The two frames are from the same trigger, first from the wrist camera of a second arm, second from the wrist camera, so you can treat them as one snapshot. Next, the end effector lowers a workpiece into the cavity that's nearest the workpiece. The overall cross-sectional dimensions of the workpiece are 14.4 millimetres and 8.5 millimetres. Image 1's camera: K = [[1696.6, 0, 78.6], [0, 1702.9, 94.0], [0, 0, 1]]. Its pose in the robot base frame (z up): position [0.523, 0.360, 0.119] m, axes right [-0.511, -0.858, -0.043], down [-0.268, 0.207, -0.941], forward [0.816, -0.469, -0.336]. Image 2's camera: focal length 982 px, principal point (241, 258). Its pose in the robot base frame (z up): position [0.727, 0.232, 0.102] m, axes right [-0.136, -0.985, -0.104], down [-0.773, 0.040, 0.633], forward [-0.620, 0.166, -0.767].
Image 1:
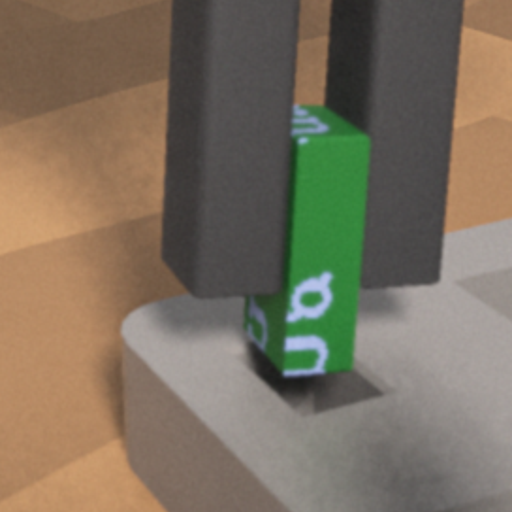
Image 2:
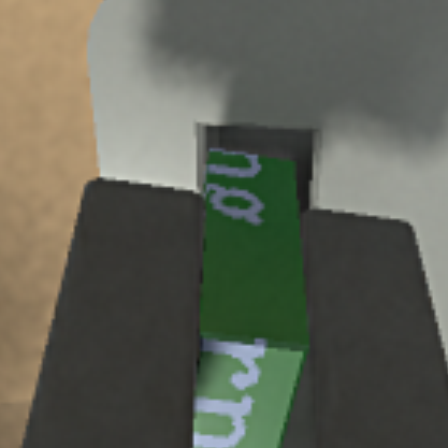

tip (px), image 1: (296, 351)
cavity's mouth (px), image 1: (309, 369)
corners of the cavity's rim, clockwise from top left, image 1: (234, 349), (313, 329), (387, 390), (304, 412)
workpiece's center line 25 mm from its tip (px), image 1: (309, 149)
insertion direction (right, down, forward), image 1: [0.04, 0.94, 0.34]
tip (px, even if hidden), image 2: (239, 212)
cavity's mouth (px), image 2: (257, 200)
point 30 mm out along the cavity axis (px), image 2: (224, 414)
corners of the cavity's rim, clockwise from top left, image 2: (203, 128), (314, 135), (306, 266), (206, 259)
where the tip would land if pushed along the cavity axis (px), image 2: (242, 197)
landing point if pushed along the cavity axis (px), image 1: (296, 371)
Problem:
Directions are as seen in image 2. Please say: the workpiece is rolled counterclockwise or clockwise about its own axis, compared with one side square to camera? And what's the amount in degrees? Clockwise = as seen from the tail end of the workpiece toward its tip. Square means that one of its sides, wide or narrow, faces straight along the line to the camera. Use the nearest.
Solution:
clockwise, 9°
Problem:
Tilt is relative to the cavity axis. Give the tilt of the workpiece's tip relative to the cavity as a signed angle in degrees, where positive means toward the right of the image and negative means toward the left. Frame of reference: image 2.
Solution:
-5°
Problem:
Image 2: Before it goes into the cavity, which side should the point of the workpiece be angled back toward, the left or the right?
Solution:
It should be angled back toward the right.
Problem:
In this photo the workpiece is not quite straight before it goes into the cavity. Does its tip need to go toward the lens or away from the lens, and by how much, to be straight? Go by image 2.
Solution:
Toward the lens, 4°
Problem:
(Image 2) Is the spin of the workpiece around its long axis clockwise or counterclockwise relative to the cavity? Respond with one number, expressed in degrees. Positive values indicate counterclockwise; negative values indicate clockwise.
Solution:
-9
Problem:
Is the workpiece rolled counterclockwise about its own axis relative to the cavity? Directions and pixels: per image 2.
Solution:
no
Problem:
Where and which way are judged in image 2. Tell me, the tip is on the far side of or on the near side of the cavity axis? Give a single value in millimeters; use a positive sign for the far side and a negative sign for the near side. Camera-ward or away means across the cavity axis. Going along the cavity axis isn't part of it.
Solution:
-0.1
